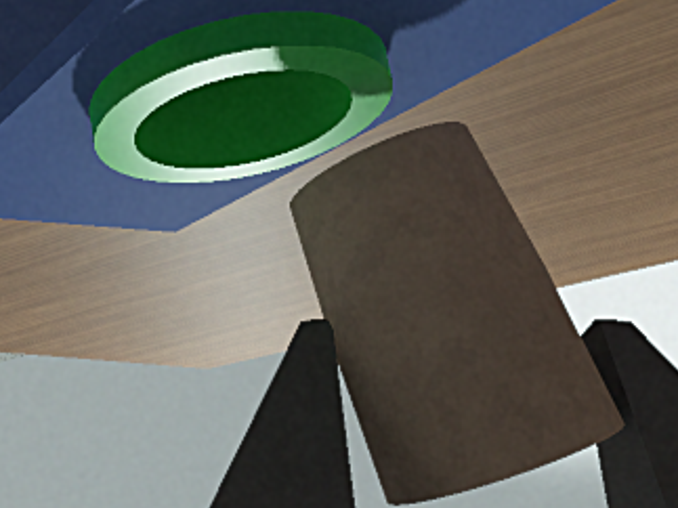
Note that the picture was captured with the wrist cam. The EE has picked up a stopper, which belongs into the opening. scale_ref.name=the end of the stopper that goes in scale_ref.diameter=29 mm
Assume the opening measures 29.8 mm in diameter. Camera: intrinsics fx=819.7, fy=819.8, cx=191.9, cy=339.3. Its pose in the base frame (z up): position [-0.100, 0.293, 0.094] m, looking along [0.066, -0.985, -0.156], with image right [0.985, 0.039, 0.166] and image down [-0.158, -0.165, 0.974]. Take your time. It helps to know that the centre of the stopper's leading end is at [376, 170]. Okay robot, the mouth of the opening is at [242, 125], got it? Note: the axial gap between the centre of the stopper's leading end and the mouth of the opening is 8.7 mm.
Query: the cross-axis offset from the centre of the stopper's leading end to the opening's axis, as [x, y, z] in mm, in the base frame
[-17.2, 1.1, 0.0]

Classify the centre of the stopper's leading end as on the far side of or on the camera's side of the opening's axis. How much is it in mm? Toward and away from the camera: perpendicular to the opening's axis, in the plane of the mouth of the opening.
far side, 5 mm

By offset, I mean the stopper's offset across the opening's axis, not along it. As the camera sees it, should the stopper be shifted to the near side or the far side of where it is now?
the near side

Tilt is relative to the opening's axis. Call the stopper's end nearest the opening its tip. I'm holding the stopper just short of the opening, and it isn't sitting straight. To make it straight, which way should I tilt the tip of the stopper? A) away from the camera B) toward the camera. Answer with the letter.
A

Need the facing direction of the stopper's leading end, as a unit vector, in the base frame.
[-0.19, 0.00, -0.98]

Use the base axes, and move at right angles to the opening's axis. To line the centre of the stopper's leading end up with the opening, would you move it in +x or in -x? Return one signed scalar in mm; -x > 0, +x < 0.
+17
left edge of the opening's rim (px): [138, 151]
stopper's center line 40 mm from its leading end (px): [493, 447]
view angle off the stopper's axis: 76 degrees
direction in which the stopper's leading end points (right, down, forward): [-0.35, -0.93, 0.14]
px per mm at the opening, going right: 7.4
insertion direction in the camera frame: [-0.17, -0.97, 0.16]
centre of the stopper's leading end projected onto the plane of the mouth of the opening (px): [364, 111]
